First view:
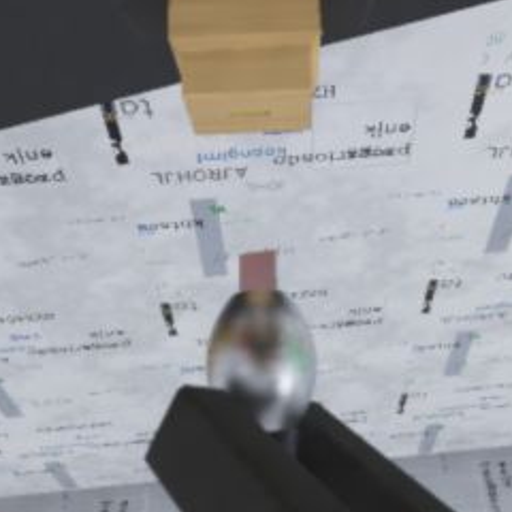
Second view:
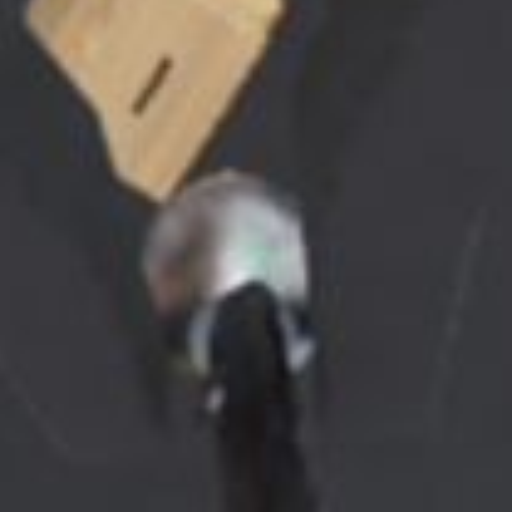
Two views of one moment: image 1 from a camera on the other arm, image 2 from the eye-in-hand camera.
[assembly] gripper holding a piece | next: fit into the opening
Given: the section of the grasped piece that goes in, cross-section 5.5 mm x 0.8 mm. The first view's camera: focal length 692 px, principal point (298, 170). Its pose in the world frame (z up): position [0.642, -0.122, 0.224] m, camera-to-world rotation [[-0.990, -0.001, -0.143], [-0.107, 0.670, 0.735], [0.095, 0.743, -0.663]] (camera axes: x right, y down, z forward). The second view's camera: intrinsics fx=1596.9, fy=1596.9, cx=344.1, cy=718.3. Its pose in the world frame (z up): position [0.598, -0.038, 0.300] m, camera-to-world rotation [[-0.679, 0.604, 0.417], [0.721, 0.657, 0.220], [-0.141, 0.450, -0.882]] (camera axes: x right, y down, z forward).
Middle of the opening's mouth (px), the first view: (250, 115)
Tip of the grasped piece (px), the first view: (258, 252)
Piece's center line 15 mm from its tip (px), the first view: (261, 364)
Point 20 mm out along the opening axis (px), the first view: (254, 254)
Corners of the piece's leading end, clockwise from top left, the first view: (238, 254), (275, 249), (277, 250), (241, 255)
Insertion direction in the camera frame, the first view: [-0.05, -0.93, 0.36]
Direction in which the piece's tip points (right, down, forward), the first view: [-0.05, -0.93, 0.36]
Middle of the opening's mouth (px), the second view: (152, 87)
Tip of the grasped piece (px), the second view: (221, 203)
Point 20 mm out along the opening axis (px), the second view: (160, 178)
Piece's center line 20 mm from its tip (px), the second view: (239, 318)
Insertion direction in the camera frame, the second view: [-0.12, -0.65, 0.75]
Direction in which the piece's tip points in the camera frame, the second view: [-0.12, -0.65, 0.75]
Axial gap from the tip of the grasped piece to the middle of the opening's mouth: 18.2 mm
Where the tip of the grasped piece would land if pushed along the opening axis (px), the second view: (208, 119)
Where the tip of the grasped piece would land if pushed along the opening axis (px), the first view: (254, 132)
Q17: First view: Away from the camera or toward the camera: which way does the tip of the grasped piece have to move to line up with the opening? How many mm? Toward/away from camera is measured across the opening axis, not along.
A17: 5.6 mm toward
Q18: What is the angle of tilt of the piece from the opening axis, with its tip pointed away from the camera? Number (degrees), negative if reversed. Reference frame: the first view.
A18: 0
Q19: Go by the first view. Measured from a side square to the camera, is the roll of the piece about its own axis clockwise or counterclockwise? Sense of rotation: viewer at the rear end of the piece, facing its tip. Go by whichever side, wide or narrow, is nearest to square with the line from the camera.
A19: Counterclockwise
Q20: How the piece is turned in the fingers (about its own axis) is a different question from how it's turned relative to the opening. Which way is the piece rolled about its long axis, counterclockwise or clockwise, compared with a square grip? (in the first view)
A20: Clockwise
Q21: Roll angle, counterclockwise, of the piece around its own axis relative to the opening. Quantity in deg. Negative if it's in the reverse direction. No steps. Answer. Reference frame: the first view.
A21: 19
